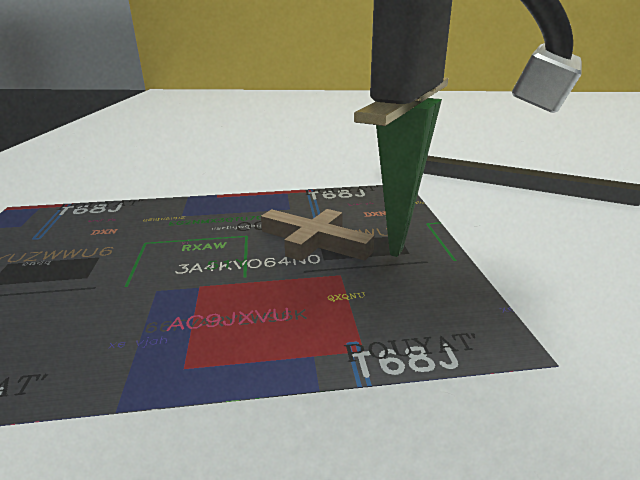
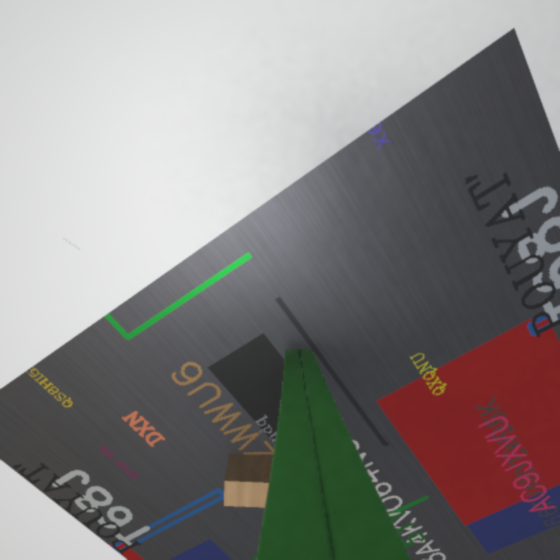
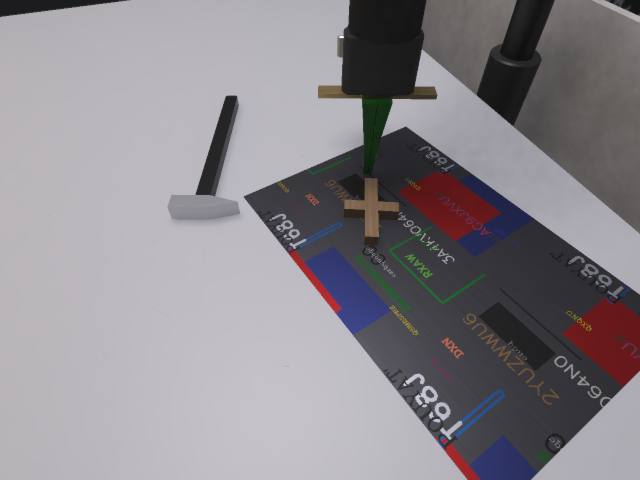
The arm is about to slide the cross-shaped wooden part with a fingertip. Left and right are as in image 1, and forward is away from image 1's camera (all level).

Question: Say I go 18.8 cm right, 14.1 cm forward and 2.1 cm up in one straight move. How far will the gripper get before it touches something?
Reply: All the way
